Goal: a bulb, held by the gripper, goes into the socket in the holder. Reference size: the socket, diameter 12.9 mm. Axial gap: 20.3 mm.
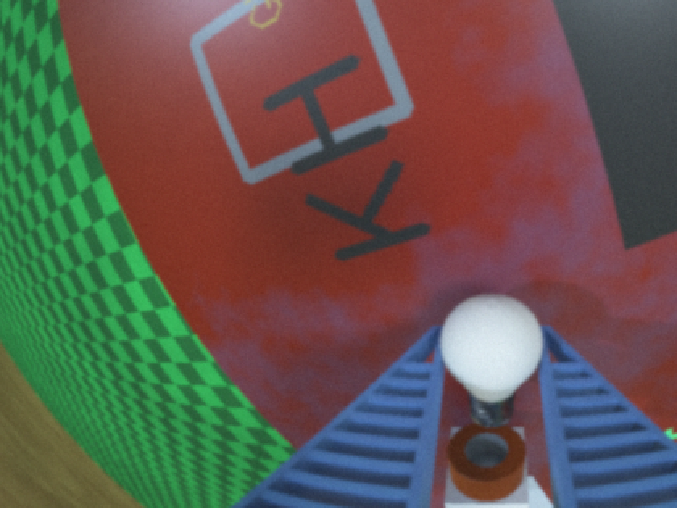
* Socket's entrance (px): (486, 449)
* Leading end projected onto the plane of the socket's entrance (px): (491, 450)
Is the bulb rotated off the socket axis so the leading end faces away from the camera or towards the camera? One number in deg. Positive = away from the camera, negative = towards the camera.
0
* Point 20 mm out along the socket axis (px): (485, 411)
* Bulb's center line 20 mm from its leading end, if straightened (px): (491, 361)
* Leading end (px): (491, 411)
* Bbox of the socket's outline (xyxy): [465, 433, 508, 466]
